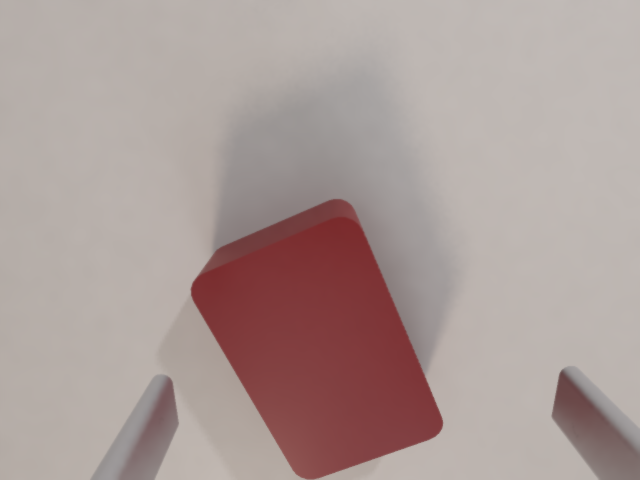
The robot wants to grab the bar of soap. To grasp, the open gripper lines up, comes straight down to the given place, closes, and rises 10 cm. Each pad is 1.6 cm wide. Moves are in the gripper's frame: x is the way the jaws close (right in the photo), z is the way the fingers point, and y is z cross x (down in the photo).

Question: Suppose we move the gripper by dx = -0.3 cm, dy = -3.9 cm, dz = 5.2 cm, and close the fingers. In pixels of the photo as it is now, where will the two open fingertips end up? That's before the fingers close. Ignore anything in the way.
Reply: (202, 194) and (474, 189)

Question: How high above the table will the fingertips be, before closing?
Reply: 1.0 cm

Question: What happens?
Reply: A finger catches its edge, and pushes it aside.
